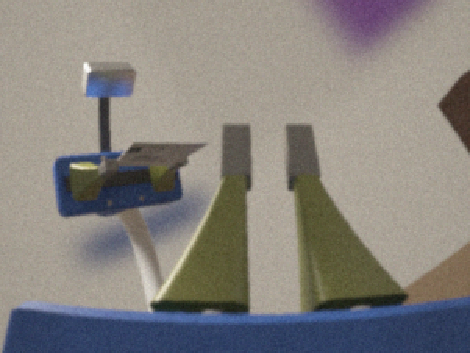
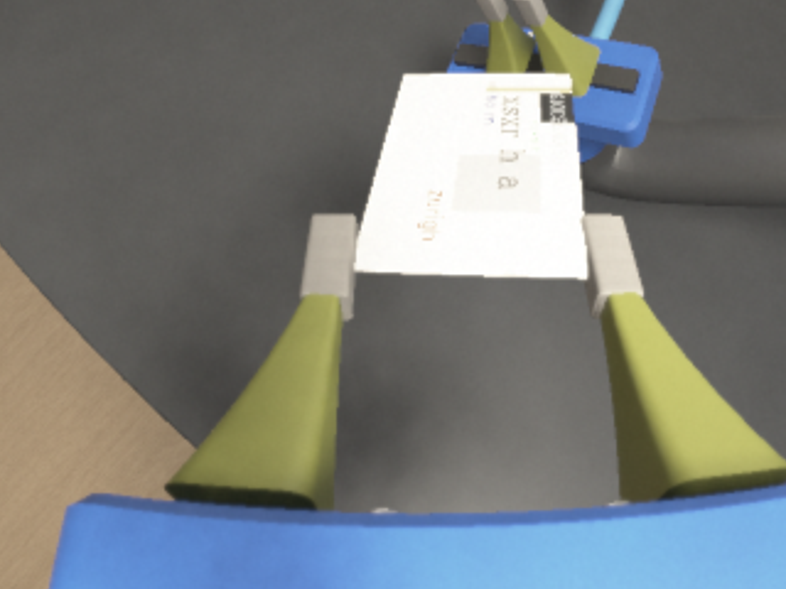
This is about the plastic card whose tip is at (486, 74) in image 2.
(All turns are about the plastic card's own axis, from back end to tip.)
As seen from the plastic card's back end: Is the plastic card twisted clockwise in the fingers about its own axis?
no
